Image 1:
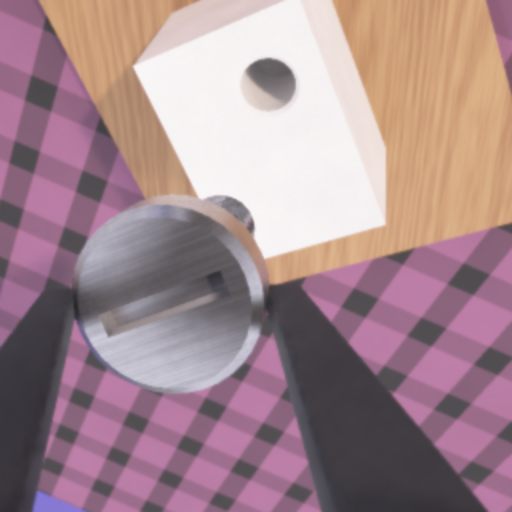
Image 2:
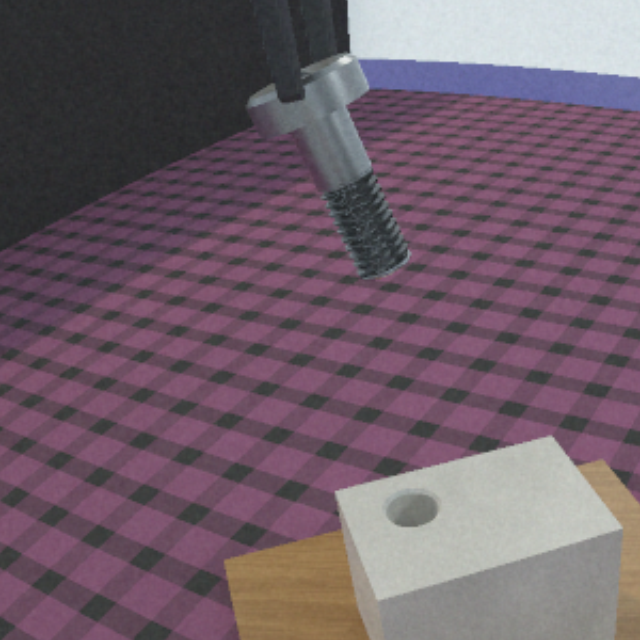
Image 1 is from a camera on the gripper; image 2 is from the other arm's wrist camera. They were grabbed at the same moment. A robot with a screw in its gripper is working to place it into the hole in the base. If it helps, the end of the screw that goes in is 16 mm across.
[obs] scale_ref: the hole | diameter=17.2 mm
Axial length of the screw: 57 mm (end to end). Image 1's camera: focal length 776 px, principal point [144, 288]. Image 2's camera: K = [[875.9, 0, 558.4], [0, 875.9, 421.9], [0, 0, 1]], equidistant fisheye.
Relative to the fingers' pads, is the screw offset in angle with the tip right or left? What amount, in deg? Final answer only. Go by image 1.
13° right
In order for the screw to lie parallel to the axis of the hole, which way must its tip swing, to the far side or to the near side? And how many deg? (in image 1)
19° to the near side
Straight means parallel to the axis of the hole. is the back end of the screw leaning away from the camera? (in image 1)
no
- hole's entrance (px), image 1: [267, 86]
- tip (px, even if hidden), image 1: [220, 228]
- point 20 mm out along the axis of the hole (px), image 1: [258, 112]
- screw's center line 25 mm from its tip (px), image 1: [200, 255]
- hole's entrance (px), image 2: [411, 507]
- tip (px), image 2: [386, 266]
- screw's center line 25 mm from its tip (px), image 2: [348, 185]
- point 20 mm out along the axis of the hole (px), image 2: [405, 457]
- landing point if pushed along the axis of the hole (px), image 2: [411, 507]
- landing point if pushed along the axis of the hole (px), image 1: [267, 86]
